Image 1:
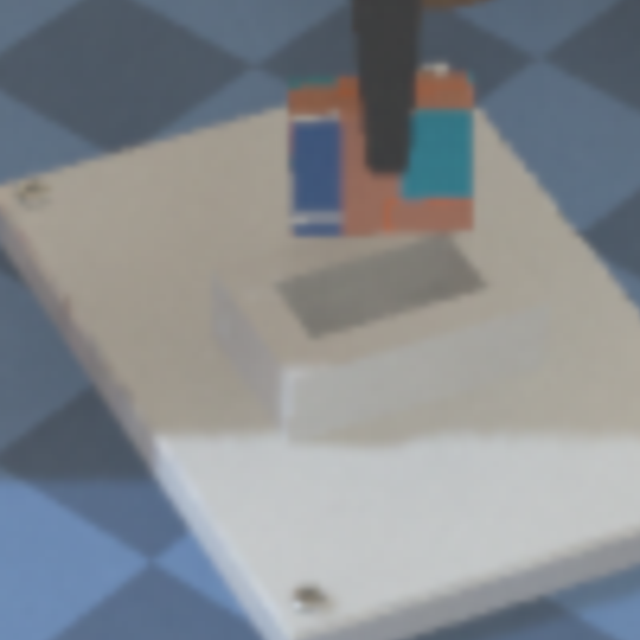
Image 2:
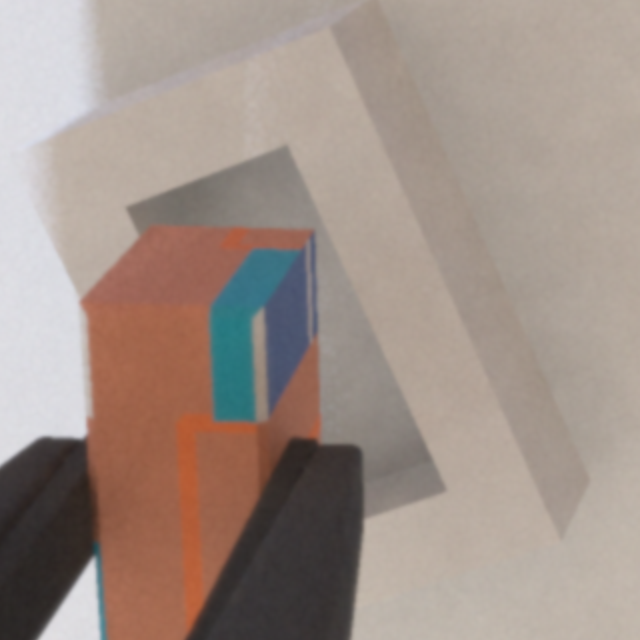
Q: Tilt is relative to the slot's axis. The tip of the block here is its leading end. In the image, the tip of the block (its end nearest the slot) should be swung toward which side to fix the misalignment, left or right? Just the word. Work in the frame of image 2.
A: right

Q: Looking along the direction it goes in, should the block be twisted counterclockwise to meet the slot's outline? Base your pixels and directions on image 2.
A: Yes.

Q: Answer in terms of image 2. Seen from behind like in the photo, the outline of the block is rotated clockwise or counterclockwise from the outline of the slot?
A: clockwise

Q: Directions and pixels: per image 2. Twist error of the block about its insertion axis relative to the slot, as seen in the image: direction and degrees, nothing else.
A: clockwise 23.4°

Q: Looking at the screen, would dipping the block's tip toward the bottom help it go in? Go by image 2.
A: No

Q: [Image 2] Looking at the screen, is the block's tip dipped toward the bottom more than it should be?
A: Yes
